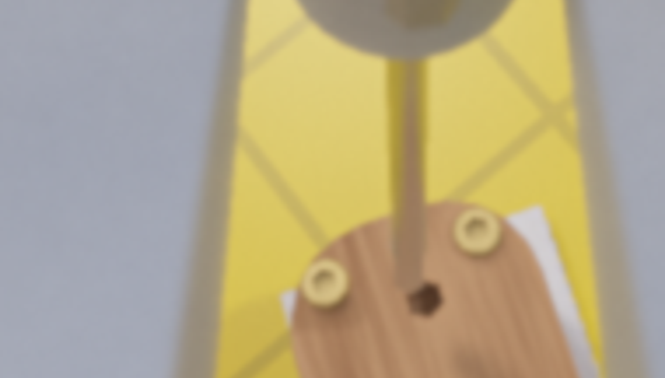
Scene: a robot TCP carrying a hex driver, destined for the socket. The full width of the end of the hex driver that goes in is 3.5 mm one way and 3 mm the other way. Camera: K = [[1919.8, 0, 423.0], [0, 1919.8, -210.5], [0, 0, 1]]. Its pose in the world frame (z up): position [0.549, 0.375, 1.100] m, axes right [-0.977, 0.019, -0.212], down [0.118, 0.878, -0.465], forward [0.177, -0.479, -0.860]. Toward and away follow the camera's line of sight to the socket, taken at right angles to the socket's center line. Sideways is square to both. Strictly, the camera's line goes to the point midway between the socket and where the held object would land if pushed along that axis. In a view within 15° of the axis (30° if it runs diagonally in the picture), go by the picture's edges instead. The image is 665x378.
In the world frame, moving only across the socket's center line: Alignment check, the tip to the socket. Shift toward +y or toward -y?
-y
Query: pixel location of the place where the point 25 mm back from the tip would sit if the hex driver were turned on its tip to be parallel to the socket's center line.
(370, 204)
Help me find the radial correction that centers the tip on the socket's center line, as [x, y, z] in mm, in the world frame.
[-0.1, -0.8, 0.0]
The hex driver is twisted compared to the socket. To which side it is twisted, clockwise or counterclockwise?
Clockwise
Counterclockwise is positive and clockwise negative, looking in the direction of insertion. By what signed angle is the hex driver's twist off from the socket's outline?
-15.9°
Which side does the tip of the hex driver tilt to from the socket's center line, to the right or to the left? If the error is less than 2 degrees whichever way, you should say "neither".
left
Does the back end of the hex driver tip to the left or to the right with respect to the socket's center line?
right
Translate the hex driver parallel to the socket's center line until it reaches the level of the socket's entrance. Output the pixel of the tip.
(423, 306)
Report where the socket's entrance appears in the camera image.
(424, 298)
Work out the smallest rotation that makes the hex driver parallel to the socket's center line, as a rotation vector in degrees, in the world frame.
[-1, 8, 0]
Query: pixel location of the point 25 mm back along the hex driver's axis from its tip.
(408, 196)
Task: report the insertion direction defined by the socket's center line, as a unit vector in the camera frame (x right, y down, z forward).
[0.14, 0.49, 0.86]
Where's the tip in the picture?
(409, 278)
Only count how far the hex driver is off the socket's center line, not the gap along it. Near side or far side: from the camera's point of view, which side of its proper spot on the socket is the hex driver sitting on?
Near side
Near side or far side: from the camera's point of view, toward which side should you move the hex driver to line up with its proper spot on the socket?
Far side
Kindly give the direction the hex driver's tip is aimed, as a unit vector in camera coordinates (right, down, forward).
[0.00, 0.52, 0.85]
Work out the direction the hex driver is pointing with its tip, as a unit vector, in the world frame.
[0.22, 0.05, -0.98]
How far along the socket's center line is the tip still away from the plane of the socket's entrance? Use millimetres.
11.0 mm
